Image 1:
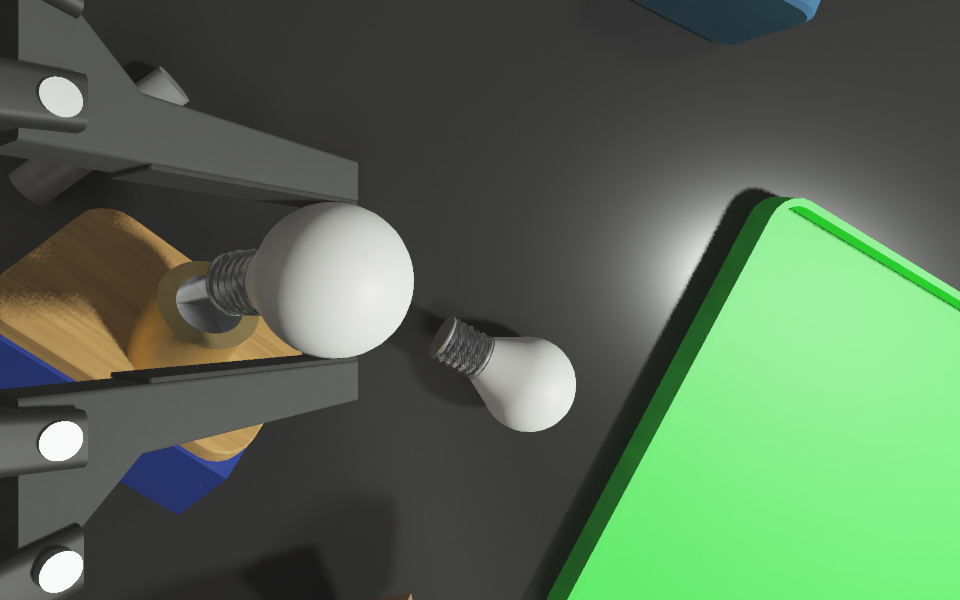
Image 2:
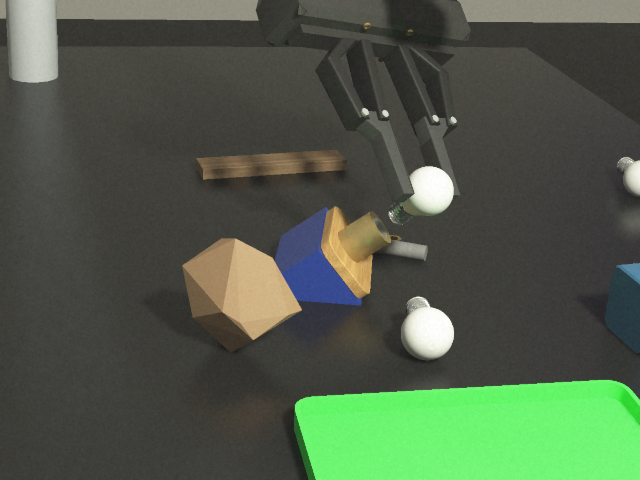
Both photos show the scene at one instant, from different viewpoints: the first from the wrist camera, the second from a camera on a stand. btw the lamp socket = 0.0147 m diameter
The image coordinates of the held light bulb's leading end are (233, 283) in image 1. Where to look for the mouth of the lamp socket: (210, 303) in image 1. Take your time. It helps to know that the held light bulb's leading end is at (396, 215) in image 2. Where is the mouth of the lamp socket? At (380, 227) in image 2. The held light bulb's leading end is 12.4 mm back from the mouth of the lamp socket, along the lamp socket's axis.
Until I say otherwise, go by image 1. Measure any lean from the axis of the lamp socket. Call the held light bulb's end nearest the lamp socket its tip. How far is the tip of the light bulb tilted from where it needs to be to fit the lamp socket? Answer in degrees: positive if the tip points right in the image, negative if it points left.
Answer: -25.6°
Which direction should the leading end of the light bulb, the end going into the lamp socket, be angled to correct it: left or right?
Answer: right
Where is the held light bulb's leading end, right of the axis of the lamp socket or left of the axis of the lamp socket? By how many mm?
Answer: right, 1 mm
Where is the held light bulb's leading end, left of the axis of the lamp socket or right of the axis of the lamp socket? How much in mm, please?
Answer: right, 1 mm
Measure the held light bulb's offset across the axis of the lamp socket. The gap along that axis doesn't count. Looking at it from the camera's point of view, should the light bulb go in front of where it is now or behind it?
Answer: behind
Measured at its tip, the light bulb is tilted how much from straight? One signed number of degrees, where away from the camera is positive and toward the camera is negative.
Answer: +14.5°
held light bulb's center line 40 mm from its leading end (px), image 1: (370, 279)
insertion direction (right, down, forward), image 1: [-0.64, 0.46, 0.62]
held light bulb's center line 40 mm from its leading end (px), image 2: (438, 183)
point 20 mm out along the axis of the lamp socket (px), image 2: (408, 209)
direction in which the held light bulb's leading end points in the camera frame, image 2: [-0.55, 0.44, 0.71]
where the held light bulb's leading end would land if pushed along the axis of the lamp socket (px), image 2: (379, 226)
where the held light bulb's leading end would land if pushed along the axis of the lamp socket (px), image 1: (212, 309)
